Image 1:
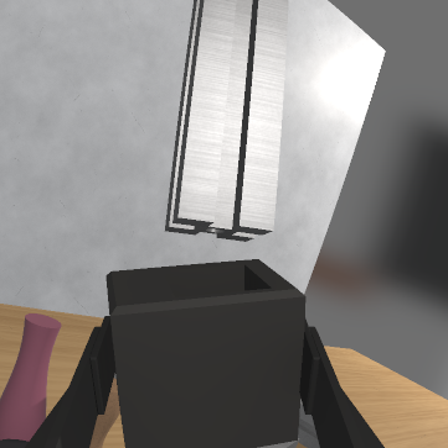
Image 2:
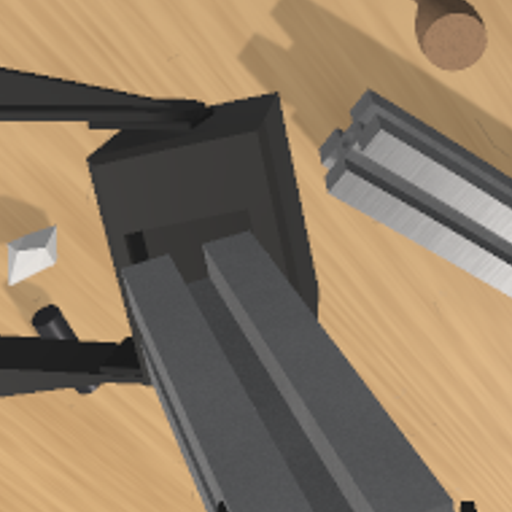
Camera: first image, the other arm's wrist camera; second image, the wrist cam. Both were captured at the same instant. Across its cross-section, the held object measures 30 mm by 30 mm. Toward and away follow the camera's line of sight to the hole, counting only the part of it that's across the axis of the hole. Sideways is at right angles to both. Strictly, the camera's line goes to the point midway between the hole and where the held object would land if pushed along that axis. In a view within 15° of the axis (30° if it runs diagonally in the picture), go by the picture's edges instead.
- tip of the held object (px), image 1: (215, 230)
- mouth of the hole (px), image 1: (213, 279)
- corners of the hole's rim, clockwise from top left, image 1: (161, 271), (244, 264), (272, 288), (175, 297)
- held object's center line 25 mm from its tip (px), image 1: (222, 159)
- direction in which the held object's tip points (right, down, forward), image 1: [-0.10, 0.99, -0.03]
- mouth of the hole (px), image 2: (199, 282)
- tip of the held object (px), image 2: (199, 307)
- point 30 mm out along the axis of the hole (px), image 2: (182, 322)
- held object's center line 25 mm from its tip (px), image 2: (226, 356)
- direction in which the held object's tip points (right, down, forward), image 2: [-0.35, -0.53, 0.77]
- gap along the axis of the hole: 16.1 mm
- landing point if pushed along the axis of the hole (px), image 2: (207, 286)
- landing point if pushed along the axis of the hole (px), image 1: (216, 277)

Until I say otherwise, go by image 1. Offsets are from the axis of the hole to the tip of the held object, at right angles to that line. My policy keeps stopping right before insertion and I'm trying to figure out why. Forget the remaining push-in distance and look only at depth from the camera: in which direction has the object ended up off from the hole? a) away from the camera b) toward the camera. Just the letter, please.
a

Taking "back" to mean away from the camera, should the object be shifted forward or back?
forward

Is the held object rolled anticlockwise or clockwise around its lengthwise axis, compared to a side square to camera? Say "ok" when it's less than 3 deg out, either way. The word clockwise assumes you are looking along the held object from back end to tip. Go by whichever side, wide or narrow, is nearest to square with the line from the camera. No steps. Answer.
anticlockwise

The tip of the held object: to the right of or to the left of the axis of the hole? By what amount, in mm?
1.1 mm right

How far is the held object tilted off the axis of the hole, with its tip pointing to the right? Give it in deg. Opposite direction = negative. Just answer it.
-7

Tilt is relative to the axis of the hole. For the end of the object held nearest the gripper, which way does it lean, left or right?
right

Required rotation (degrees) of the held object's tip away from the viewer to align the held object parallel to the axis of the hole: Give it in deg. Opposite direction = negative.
21
